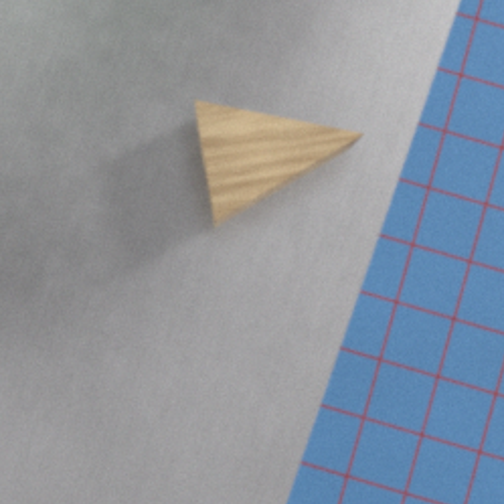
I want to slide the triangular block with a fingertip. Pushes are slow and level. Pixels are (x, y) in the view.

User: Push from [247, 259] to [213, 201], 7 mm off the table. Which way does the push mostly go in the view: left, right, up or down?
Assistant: up

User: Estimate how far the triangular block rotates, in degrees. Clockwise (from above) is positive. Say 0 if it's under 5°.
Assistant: 30
